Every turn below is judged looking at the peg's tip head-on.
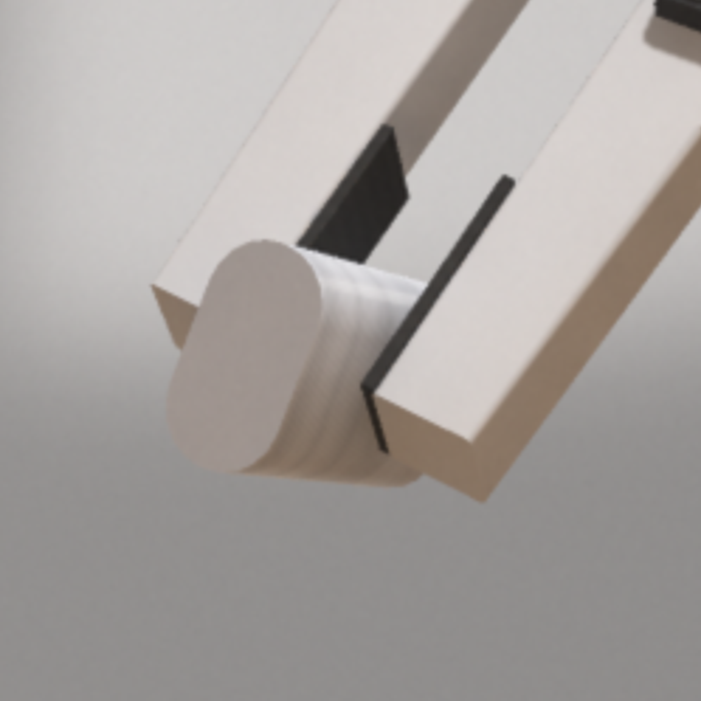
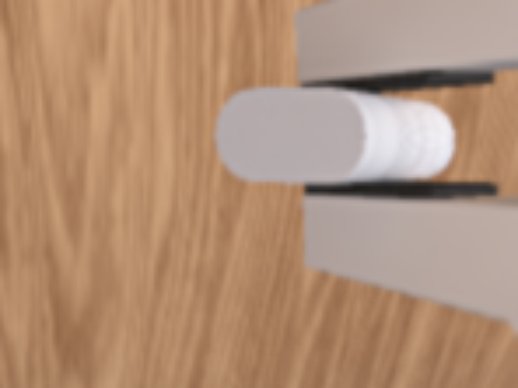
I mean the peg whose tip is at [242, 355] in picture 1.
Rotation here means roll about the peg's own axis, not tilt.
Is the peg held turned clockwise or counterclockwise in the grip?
Counterclockwise
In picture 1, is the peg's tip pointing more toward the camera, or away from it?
Toward
